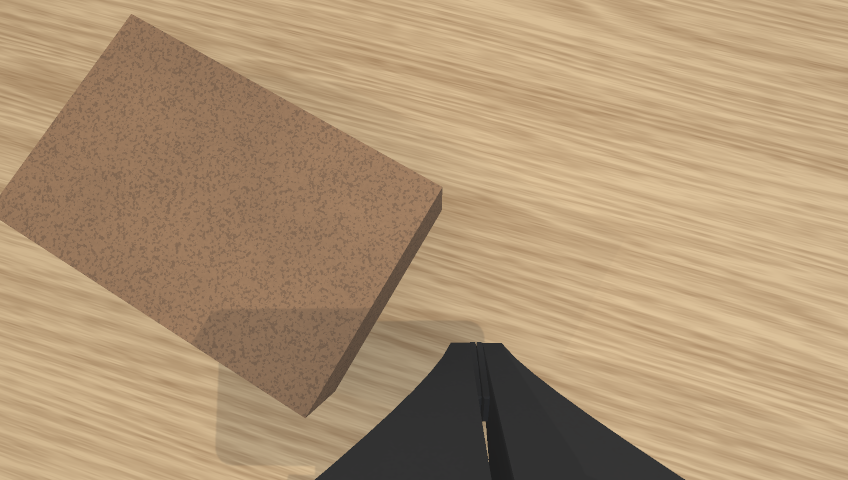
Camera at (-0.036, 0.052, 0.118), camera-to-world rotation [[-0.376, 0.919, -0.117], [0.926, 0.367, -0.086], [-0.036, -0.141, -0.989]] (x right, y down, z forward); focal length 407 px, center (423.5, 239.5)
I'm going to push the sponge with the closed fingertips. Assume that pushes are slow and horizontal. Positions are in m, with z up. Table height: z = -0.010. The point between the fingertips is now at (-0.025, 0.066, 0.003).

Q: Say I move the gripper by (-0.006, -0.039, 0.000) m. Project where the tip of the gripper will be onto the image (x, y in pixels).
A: (354, 281)

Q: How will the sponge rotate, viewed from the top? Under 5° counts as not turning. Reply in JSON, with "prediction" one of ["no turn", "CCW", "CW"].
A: {"prediction": "no turn"}

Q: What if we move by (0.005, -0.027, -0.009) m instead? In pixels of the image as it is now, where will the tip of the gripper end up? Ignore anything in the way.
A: (381, 329)

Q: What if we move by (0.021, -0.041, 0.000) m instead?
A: (309, 366)

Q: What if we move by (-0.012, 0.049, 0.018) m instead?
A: (707, 400)

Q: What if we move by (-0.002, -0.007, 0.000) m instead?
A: (454, 337)

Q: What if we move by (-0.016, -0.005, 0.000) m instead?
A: (480, 291)
